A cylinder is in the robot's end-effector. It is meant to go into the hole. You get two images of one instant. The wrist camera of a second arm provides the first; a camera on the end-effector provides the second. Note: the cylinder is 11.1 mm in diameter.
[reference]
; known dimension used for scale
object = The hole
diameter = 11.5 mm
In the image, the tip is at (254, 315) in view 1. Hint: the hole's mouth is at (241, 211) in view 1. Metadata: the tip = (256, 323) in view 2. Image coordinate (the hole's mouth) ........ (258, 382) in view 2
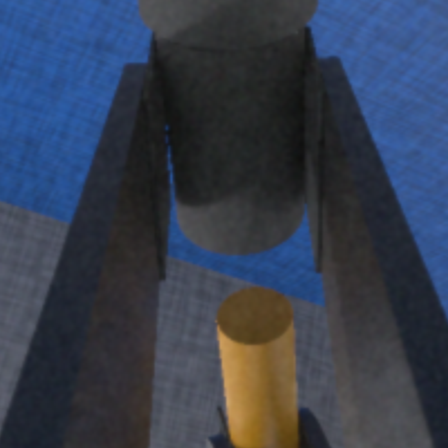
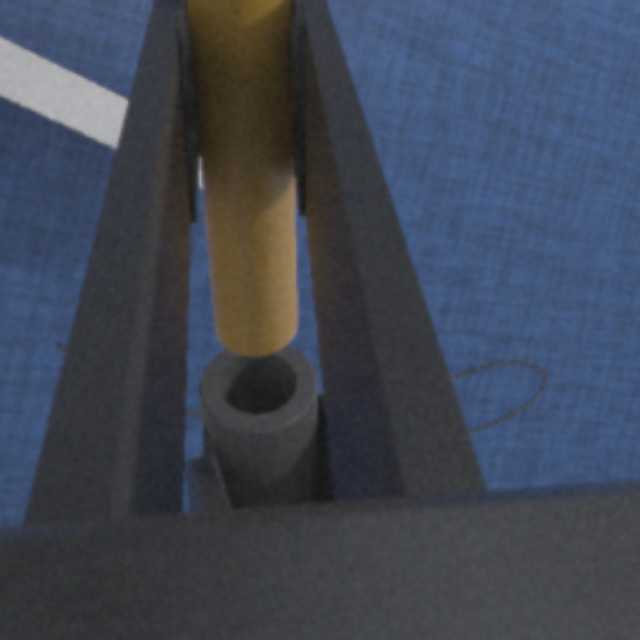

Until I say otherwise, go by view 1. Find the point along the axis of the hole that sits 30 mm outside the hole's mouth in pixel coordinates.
(249, 353)
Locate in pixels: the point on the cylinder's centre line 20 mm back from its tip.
(261, 402)
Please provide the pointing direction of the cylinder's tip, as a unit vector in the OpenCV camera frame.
[-0.02, -0.80, -0.59]
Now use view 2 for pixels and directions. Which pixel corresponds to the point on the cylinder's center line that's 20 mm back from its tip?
(250, 209)
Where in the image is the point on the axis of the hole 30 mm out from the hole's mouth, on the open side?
(252, 223)
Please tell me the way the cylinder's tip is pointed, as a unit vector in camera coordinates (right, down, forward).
[0.00, 0.85, 0.53]
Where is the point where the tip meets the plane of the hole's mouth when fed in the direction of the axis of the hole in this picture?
(259, 406)
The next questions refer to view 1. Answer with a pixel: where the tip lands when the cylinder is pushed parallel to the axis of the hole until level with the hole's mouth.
(250, 232)
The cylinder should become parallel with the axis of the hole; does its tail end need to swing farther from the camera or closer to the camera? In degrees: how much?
1.4° farther
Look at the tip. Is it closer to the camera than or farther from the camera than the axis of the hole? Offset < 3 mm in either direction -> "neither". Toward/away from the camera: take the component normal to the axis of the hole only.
closer
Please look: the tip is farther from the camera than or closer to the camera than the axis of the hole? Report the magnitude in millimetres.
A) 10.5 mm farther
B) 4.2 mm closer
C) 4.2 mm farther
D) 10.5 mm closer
B
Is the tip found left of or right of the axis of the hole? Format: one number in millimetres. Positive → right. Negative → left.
1.2
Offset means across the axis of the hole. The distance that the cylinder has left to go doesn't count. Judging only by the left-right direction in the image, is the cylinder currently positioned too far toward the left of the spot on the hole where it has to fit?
No
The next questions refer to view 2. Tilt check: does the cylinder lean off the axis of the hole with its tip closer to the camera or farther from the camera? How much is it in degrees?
1.6° farther
